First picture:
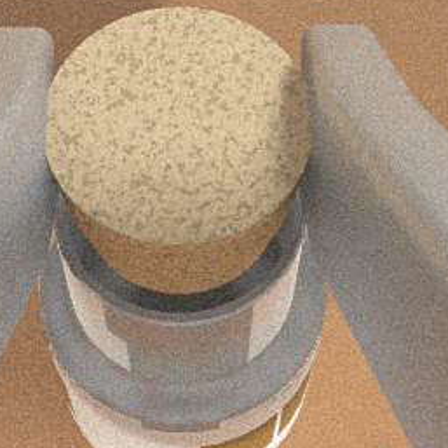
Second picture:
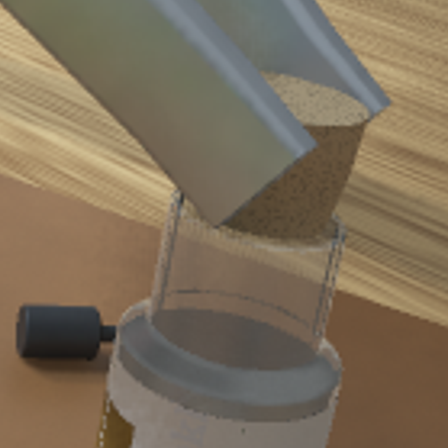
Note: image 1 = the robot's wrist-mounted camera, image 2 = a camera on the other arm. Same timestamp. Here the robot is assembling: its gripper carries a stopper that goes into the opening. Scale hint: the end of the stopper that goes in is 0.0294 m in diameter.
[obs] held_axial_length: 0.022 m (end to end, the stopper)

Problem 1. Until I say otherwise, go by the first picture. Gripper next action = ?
It's lined up and straight, so guide it straight in.
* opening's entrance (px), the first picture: (179, 204)
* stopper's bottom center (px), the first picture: (180, 204)
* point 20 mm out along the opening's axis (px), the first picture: (177, 131)
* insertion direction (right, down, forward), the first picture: [0.00, 0.47, 0.89]
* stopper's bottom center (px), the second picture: (259, 211)
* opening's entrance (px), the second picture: (259, 212)
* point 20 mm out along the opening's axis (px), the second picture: (280, 109)
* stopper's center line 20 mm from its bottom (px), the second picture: (280, 109)
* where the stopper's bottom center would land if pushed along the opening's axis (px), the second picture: (258, 212)
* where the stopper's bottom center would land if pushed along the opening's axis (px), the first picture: (180, 204)
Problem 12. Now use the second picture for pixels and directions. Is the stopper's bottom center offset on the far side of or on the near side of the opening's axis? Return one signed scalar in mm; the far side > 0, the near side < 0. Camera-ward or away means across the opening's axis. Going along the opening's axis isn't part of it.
0
